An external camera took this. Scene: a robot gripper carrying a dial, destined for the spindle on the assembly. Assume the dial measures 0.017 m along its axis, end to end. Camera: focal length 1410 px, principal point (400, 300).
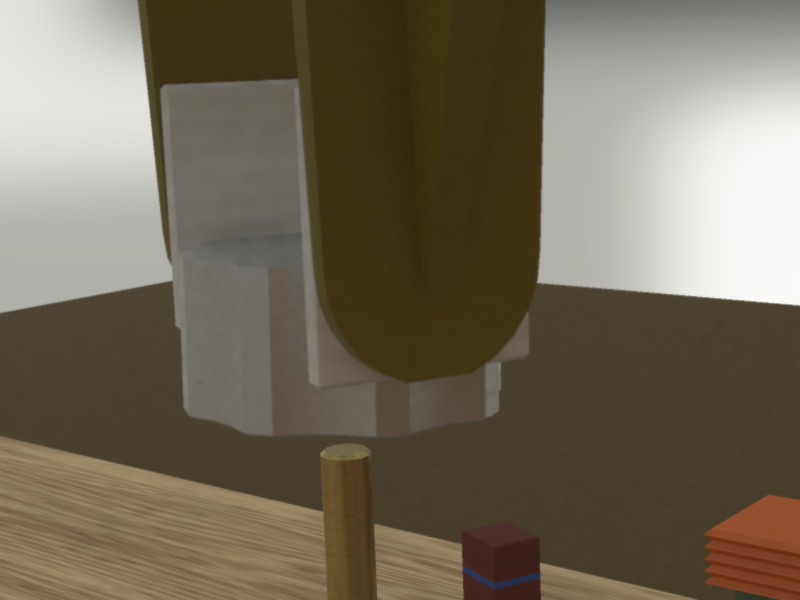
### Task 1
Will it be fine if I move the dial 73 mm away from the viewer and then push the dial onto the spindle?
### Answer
Yes. It's already straight, so go ahead.
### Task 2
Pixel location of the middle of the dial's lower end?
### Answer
(345, 401)
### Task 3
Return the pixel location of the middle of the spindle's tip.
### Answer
(345, 449)
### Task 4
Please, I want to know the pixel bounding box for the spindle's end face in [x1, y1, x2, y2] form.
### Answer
[324, 443, 366, 455]
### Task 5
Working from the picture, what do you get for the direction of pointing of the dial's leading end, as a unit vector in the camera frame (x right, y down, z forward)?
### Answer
[0.01, 0.99, 0.15]
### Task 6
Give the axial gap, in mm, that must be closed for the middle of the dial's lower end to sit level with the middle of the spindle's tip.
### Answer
26 mm
